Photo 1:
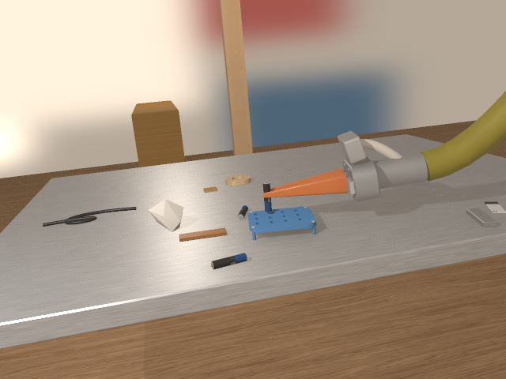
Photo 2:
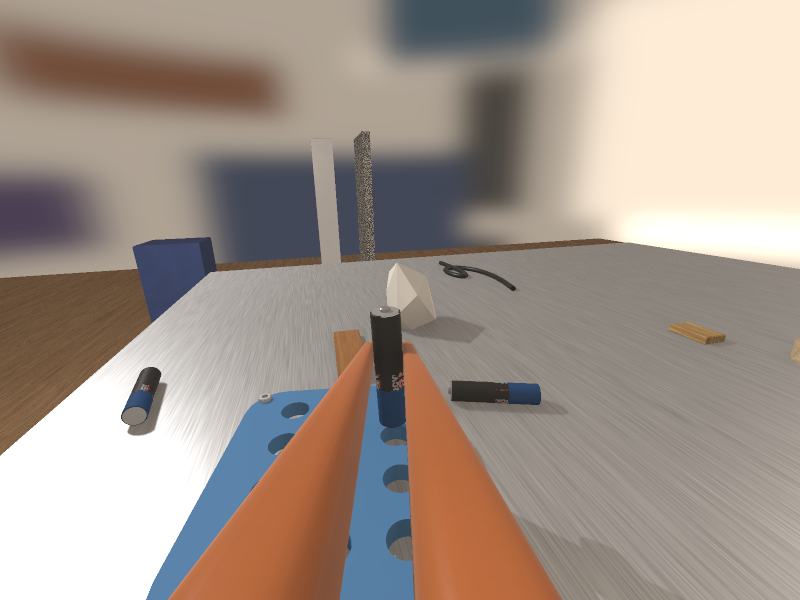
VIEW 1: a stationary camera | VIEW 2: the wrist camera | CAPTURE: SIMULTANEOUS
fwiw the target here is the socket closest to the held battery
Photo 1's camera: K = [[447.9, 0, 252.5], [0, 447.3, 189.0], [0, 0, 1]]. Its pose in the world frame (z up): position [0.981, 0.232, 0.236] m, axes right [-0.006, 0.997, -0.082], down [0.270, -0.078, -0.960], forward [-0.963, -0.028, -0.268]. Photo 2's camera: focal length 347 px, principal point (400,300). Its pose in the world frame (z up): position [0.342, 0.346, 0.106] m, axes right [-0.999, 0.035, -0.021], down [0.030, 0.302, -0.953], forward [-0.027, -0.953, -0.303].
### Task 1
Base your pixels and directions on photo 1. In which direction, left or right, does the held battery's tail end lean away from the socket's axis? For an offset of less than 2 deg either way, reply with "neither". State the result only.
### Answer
neither
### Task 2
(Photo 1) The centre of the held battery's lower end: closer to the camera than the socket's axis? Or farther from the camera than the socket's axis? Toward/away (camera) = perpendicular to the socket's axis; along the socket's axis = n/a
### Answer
Closer
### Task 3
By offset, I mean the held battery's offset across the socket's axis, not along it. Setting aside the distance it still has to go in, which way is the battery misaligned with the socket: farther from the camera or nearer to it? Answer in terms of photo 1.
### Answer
Nearer
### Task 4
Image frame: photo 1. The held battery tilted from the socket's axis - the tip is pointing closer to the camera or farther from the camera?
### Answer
Farther
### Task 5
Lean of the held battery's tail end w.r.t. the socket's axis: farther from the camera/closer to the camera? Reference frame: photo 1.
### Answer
Closer
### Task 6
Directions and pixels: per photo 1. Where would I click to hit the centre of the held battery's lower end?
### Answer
(268,210)
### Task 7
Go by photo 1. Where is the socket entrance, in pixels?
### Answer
(271,212)
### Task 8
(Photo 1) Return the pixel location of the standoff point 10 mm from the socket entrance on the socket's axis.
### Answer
(270,206)
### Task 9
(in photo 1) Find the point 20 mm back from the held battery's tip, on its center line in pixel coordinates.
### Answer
(267,198)
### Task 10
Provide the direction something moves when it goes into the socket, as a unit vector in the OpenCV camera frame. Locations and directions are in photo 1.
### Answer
[0.08, 0.96, 0.27]
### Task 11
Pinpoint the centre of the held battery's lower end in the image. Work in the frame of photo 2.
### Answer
(393,419)
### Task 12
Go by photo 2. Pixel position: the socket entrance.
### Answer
(395,435)
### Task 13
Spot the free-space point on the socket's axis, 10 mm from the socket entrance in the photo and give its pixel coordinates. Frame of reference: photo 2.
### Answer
(395,412)
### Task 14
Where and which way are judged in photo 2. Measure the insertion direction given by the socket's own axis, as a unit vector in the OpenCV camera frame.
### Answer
[0.02, 0.95, 0.30]
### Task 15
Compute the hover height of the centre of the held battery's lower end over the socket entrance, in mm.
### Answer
3.7
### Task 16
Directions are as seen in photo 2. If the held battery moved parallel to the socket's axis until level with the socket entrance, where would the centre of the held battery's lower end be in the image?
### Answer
(393,427)
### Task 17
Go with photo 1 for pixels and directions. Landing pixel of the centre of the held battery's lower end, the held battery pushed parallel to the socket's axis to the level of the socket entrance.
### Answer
(268,213)
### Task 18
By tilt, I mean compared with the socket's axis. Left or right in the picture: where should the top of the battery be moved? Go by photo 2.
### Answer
Right
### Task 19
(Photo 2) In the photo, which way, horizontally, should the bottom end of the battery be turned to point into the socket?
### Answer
Left
